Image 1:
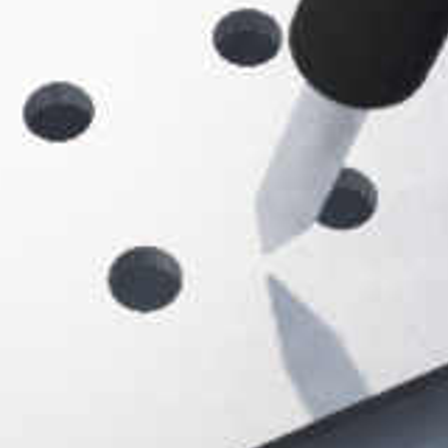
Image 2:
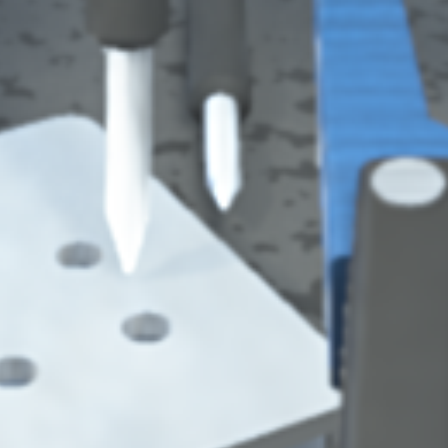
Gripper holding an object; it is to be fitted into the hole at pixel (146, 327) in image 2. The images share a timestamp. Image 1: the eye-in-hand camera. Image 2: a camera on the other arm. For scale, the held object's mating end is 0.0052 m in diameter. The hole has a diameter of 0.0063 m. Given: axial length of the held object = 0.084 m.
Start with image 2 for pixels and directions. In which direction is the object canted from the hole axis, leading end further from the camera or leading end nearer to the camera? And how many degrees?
nearer, 11°

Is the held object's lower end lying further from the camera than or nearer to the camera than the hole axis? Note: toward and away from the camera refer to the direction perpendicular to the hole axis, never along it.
further

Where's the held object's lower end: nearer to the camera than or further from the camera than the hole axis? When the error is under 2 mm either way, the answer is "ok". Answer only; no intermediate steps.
further

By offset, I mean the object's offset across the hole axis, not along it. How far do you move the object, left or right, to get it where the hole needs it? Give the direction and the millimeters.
2.0 mm right

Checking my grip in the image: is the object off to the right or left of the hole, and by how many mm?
Left, 2.0 mm
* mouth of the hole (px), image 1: (145, 278)
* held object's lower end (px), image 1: (265, 251)
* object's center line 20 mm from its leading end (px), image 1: (321, 129)
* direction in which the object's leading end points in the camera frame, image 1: [-0.19, 0.49, 0.85]
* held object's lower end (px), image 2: (128, 270)
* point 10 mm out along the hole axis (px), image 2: (144, 259)
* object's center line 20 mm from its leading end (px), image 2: (127, 119)
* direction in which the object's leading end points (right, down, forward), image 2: [0.03, 0.94, 0.34]
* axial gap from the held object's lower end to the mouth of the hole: 1.8 mm
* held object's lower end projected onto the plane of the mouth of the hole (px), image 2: (128, 281)
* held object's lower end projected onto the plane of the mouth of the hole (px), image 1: (265, 261)

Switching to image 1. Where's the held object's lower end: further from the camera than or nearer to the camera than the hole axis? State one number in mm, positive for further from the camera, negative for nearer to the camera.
1.5

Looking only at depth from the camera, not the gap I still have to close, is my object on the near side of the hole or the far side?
It's on the far side.
